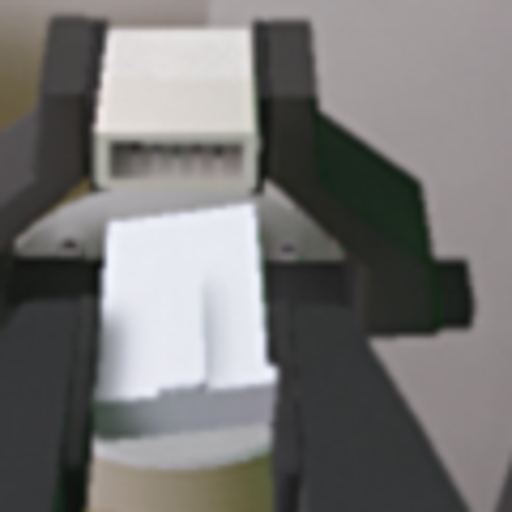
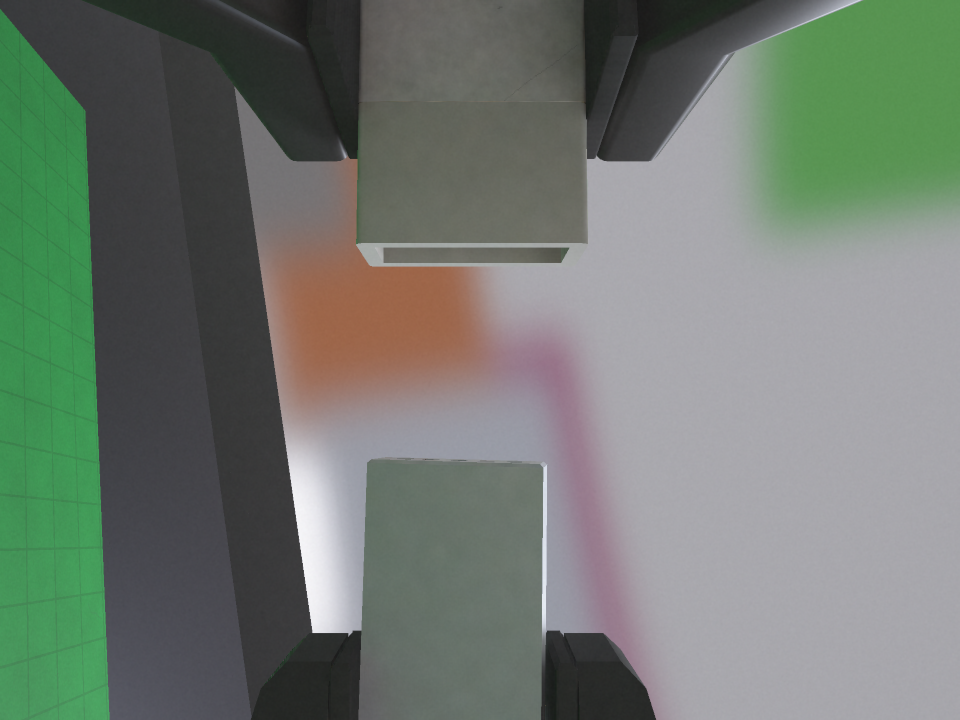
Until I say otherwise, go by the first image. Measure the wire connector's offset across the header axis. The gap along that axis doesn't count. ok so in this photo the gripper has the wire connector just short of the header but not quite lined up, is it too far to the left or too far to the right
too far to the right

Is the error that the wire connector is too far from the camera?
No

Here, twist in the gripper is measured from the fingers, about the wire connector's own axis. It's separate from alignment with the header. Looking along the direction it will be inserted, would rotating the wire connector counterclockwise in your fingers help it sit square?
No

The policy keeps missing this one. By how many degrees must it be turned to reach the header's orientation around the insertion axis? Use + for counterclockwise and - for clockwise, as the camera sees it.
-9.9°

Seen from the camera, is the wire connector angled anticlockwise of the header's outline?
Yes
